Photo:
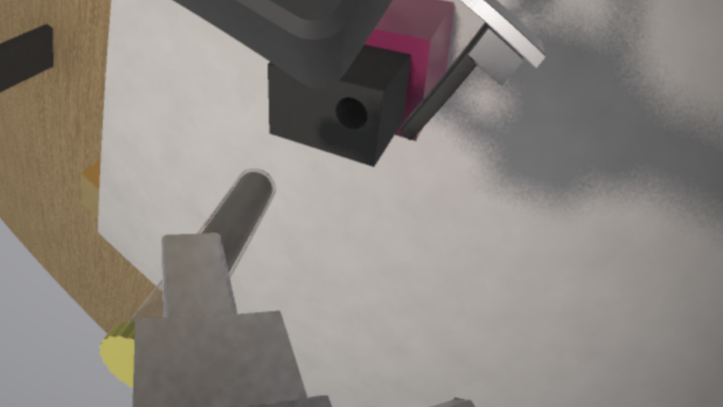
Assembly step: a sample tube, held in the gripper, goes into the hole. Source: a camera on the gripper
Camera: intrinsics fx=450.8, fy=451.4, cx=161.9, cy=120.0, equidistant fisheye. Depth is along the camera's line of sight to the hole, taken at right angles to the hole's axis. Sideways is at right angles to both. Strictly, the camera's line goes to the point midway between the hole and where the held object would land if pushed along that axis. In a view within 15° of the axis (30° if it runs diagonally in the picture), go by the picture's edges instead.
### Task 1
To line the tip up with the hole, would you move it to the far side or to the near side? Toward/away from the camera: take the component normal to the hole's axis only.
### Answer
Near side
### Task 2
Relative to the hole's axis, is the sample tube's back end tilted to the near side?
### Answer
Yes
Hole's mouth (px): [351, 113]
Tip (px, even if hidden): [256, 186]
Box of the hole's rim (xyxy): [335, 97, 367, 129]
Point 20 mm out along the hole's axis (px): [337, 129]
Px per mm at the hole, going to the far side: 1.4
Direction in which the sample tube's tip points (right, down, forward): [0.45, -0.33, 0.83]
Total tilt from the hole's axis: 20 degrees
